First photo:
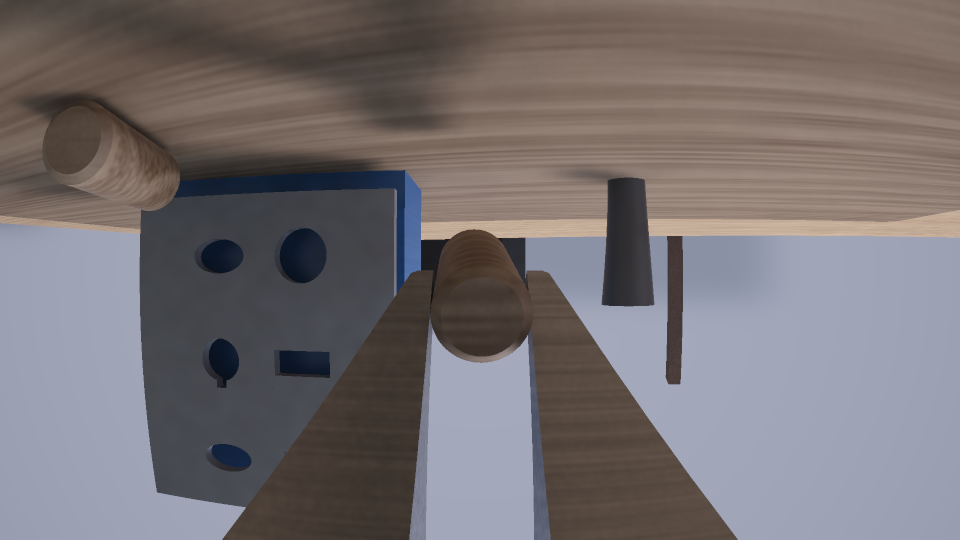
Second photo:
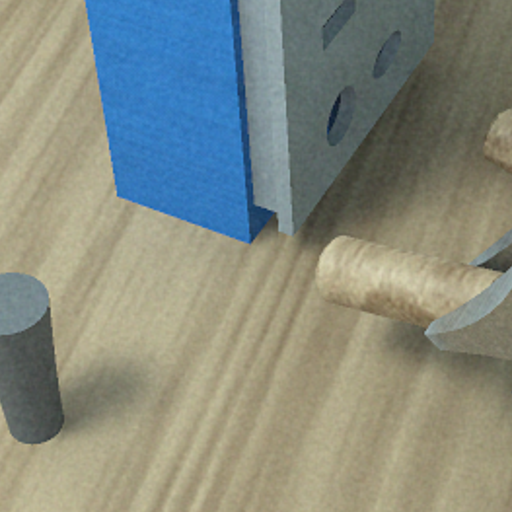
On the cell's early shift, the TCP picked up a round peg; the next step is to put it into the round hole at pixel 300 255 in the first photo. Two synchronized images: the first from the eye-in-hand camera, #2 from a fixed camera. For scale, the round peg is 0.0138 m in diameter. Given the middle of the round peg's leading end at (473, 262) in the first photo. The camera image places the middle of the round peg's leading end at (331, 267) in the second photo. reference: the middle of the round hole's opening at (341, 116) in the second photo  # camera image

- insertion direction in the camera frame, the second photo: [-0.90, -0.32, 0.29]

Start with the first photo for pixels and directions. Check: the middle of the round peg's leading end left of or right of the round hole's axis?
right

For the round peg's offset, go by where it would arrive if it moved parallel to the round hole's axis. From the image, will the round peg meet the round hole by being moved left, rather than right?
Yes

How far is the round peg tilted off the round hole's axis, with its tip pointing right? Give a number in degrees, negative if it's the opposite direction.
-3

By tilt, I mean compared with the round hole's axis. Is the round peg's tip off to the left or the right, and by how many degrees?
The left, 3°
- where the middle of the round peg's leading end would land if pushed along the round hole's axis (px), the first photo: (476, 264)
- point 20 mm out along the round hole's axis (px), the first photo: (268, 251)
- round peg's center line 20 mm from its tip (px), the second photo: (417, 288)

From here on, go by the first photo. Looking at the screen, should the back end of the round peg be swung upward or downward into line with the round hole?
upward

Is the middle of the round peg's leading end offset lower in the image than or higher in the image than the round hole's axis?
lower

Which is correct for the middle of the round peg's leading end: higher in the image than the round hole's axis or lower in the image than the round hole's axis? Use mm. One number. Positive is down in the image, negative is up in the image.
2.3
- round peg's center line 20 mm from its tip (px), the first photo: (477, 284)
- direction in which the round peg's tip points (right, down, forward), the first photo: [-0.04, -0.20, 0.98]
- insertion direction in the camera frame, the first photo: [0.01, 0.01, 1.00]
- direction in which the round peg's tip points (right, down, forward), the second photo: [-0.86, -0.20, 0.47]
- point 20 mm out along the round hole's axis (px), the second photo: (422, 142)
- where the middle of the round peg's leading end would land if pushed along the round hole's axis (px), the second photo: (244, 236)
